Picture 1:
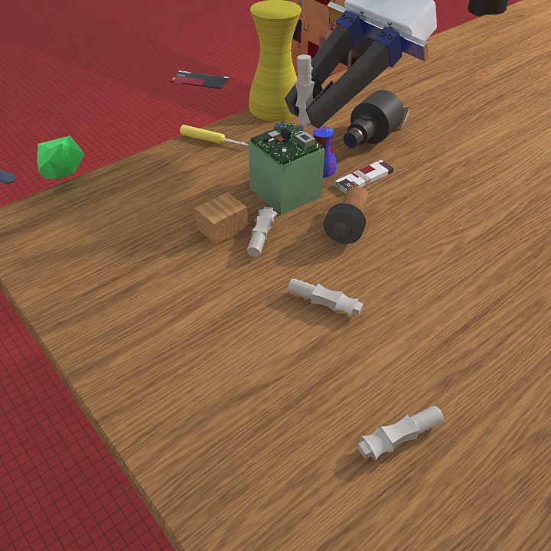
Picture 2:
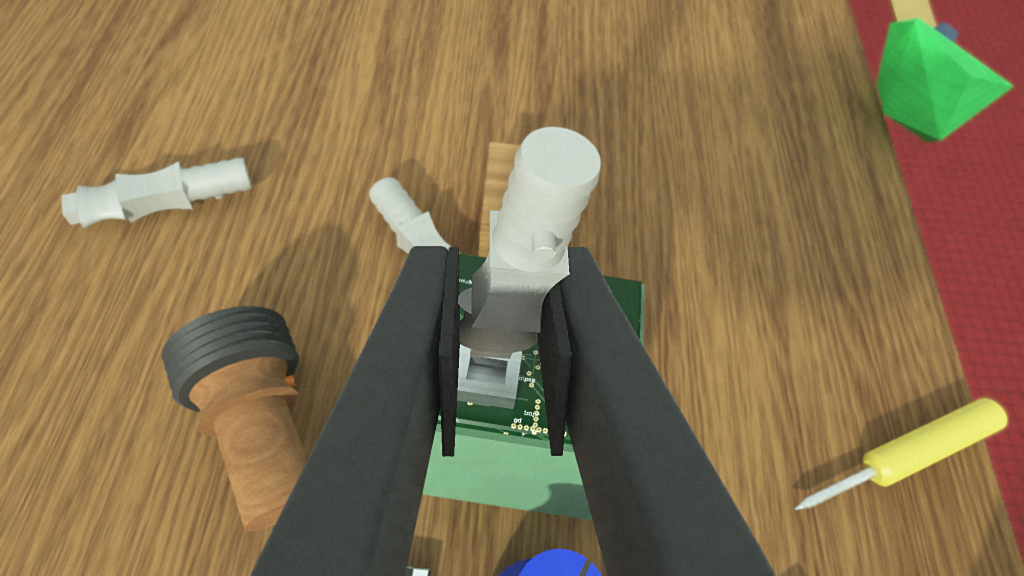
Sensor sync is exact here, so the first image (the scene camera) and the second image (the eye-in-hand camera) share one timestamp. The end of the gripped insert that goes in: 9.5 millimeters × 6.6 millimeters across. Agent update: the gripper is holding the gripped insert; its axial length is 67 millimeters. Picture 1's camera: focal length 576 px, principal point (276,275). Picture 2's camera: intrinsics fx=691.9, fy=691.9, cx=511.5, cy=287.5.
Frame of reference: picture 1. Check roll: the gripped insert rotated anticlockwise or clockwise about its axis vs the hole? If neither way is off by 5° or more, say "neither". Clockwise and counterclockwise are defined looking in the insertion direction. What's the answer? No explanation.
Anticlockwise
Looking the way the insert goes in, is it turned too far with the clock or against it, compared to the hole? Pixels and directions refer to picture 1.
Against it
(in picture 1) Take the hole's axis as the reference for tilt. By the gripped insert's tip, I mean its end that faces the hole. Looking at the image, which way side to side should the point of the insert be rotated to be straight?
Left
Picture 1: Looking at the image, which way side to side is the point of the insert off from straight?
Right
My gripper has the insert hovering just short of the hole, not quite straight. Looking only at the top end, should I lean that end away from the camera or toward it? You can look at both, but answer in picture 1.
Toward the camera.
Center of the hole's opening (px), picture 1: (305,137)
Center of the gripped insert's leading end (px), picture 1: (305,125)
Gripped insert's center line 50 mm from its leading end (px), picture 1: (304,75)
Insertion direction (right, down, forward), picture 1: [0.00, 0.71, 0.71]
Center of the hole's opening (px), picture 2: (487,369)
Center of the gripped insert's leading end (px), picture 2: (489,345)
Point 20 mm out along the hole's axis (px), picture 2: (491,332)
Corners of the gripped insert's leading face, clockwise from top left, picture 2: (471,332), (508,335), (508,358), (470,356)
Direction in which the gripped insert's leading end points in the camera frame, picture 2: [-0.19, 0.51, 0.84]
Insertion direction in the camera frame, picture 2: [-0.08, 0.53, 0.84]
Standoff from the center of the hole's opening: 13.5 mm
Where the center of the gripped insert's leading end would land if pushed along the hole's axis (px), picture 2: (486,370)
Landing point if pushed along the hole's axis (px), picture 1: (305,137)
